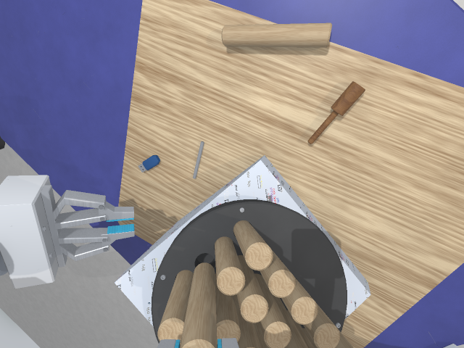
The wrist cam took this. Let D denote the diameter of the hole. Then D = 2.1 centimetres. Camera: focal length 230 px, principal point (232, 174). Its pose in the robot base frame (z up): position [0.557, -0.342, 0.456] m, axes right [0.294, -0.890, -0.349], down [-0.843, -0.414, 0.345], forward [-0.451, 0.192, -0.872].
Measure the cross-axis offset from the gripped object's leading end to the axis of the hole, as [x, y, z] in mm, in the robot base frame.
[2.2, 0.9, -1.0]
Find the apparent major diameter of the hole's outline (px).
21 px
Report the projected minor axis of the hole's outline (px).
20 px
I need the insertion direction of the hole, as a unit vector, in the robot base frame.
[-0.49, 0.27, -0.83]
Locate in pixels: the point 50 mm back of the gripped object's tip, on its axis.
(202, 300)
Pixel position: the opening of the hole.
(205, 263)
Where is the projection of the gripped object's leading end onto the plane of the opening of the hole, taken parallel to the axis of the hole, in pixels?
(204, 265)
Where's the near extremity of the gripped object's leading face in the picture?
(204, 263)
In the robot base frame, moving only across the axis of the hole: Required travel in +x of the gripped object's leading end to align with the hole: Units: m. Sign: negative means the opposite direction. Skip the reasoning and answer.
+0.002
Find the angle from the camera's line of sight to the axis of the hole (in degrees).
20°
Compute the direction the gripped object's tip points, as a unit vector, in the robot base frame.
[-0.49, 0.26, -0.83]
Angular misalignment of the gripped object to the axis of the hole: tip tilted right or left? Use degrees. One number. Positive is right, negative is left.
0
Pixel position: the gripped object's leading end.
(204, 272)
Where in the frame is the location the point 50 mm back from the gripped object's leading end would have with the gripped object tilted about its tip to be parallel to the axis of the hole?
(202, 300)
